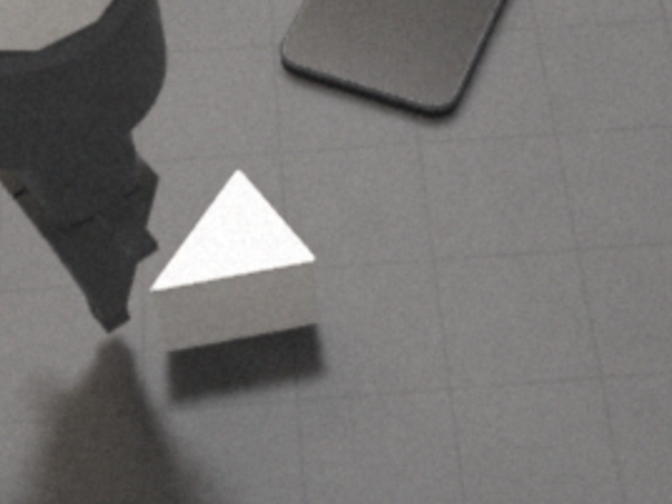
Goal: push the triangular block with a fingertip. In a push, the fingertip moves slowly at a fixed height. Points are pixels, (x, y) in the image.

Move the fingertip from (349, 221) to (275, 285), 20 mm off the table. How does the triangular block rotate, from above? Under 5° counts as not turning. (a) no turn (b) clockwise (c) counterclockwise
b
